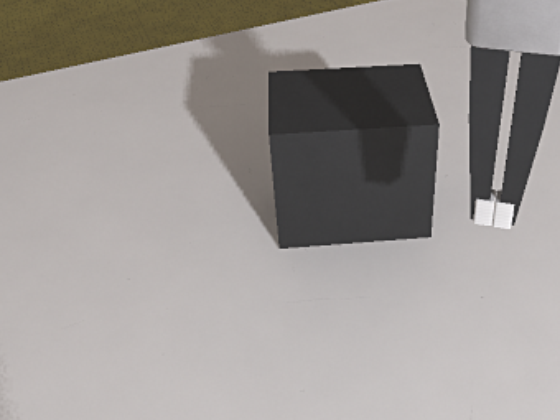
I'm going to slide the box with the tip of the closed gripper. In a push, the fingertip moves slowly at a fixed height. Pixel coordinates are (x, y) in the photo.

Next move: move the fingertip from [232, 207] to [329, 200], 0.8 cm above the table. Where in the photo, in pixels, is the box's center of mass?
[350, 155]

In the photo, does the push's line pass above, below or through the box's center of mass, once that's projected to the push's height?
Through it

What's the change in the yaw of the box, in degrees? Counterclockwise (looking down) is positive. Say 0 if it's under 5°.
0
